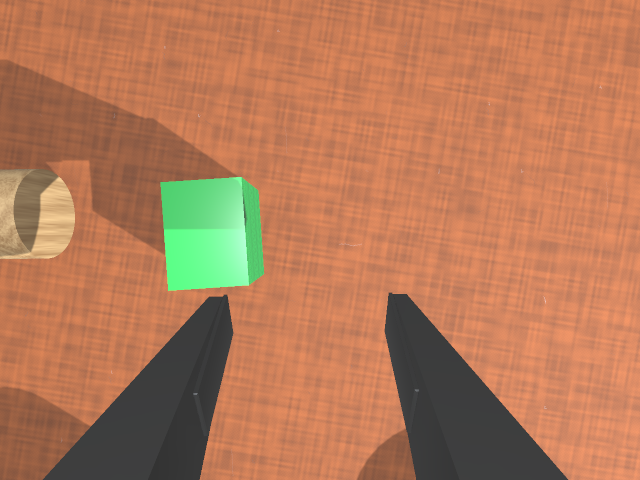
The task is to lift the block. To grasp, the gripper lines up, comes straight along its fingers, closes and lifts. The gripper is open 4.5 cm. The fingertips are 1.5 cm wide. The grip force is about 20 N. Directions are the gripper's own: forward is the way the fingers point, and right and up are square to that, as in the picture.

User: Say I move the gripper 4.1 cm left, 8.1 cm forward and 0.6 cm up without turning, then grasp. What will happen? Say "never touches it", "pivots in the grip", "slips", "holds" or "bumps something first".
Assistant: holds

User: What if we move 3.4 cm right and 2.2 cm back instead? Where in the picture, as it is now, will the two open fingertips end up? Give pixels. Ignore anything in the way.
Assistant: (355, 373) and (541, 370)

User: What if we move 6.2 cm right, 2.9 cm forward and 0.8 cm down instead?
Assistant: (419, 274) and (541, 273)

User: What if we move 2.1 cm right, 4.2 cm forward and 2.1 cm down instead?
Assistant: (307, 284) and (417, 282)

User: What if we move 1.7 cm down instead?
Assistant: (237, 356) and (381, 353)

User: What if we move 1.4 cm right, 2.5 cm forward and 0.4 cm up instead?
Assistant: (284, 253) and (417, 252)

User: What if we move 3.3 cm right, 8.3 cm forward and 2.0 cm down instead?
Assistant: (331, 232) and (421, 231)
